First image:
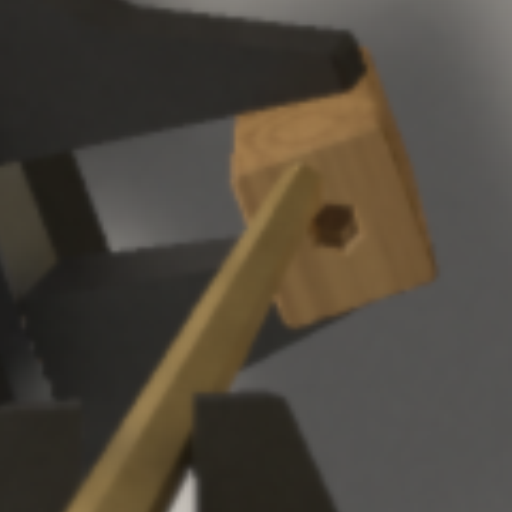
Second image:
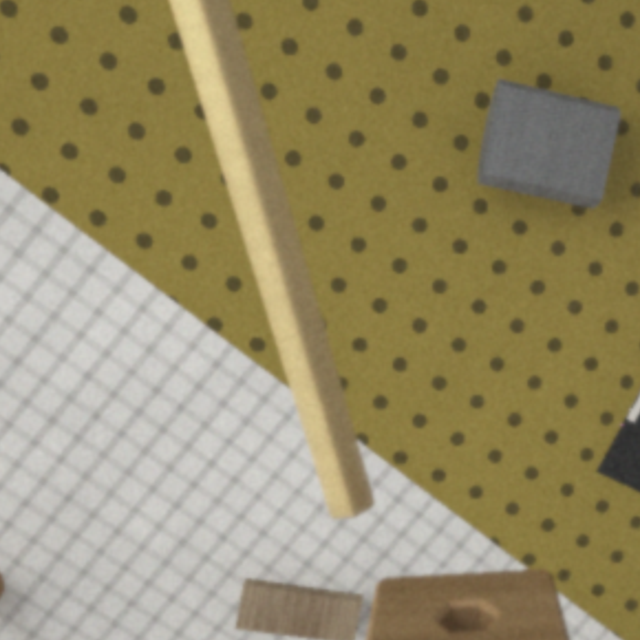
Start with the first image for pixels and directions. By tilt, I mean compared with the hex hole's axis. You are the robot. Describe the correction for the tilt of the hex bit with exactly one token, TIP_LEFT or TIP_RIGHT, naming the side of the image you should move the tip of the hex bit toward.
TIP_LEFT

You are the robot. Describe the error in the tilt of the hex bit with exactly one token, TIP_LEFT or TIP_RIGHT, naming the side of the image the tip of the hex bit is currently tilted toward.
TIP_RIGHT

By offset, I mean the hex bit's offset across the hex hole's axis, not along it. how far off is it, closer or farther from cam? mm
closer, 7.5 mm

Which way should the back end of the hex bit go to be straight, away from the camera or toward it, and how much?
Away from the camera, 9 degrees.

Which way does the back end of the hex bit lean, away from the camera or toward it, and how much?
Toward the camera, 9 degrees.

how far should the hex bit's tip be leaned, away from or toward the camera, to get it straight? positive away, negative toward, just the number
-9°

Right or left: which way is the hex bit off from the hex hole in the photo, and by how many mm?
Left, 2.4 mm

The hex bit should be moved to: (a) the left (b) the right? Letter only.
b

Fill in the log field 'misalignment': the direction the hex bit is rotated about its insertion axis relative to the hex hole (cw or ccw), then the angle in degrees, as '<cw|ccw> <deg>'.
cw 20

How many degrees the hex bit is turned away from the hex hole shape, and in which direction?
20° clockwise
